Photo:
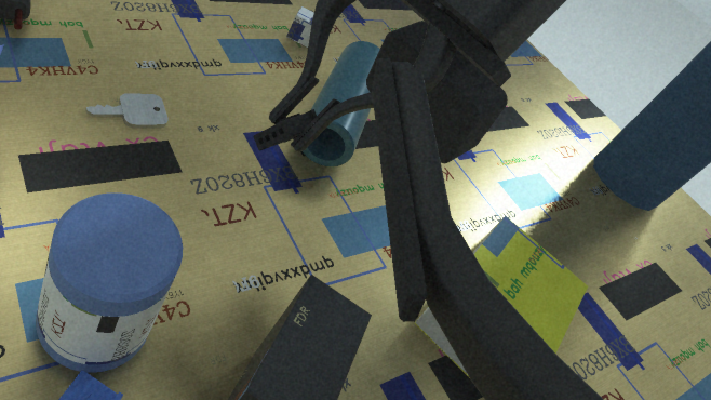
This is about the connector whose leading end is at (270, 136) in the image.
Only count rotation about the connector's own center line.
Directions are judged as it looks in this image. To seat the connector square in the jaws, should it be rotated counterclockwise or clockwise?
counterclockwise
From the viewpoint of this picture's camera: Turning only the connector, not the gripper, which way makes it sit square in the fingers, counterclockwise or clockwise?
counterclockwise
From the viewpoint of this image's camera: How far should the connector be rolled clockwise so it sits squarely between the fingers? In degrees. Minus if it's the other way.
-27
